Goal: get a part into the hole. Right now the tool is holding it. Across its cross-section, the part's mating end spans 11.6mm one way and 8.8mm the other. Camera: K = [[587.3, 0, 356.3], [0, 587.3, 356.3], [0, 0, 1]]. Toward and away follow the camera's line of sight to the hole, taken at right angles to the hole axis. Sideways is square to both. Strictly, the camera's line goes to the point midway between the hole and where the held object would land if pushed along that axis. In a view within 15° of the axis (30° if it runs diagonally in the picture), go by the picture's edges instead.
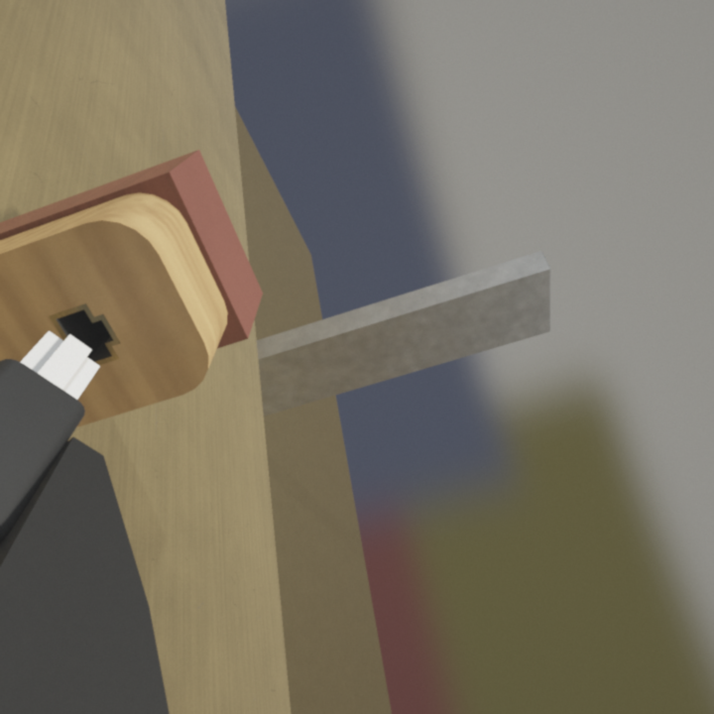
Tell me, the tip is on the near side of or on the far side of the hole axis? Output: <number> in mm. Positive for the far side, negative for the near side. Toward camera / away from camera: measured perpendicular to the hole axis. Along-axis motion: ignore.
0
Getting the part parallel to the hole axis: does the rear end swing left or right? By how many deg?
left, 2°
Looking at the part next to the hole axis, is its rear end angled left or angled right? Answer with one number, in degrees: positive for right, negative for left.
+2
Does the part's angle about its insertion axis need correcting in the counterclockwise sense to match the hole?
No.
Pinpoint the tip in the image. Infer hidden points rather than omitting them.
[66, 358]
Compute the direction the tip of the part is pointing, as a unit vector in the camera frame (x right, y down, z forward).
[-0.02, -0.51, 0.86]
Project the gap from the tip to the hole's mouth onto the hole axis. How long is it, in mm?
9 mm
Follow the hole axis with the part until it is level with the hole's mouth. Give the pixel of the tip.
[84, 337]
